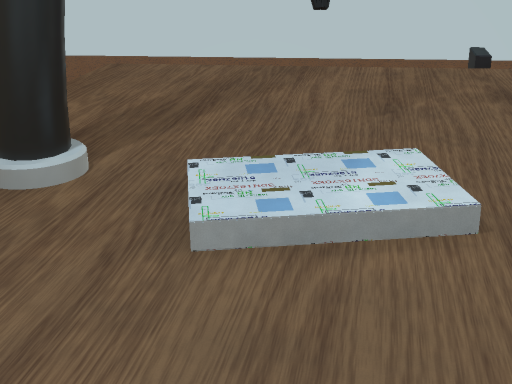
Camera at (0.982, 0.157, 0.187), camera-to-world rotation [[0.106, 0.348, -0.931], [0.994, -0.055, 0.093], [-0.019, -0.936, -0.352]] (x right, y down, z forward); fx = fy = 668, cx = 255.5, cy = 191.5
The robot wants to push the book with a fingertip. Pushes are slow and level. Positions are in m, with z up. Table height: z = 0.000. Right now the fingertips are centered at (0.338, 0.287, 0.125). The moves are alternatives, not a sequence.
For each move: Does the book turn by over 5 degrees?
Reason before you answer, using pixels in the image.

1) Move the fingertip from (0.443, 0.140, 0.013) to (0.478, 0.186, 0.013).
Center of mass: (318, 193)
Path: (171, 163) to (228, 173)
The line of the push goes through the center of mass.
The fingertip meets that side 53° from head-on, so it slides along it, and the force ends up right of the center of mass.
That turns it counterclockwise.
Answer: Yes

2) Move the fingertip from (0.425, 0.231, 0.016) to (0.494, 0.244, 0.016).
Center of mass: (318, 193)
Path: (276, 148) to (304, 172)
Looking along the push, its line passes 0.001 m left of the center of mass.
That leaves almost no lever to turn it.
Answer: No

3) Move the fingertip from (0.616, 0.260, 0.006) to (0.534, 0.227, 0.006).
Center of mass: (318, 193)
Path: (364, 250) to (290, 204)
Looking along the push, its line passes 0.024 m left of the center of mass.
Pushing on the left turns it clockwise.
Answer: Yes

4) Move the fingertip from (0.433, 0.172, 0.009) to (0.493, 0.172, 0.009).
Center of mass: (318, 193)
Path: (209, 162) to (213, 185)
Looking along the push, its line passes 0.077 m right of the center of mass.
Pushing on the right turns it counterclockwise.
Answer: Yes

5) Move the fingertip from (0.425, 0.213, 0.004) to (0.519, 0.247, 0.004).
Center of mass: (318, 193)
Path: (255, 162) to (313, 198)
The line of the push goes through the center of mass.
That leaves almost no lever to turn it.
Answer: No

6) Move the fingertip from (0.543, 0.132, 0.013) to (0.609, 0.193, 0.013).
Center of mass: (318, 193)
Path: (158, 208) to (255, 241)
Looking along the push, its line passes 0.098 m right of the center of mass.
Pushing on the right turns it counterclockwise.
Answer: Yes
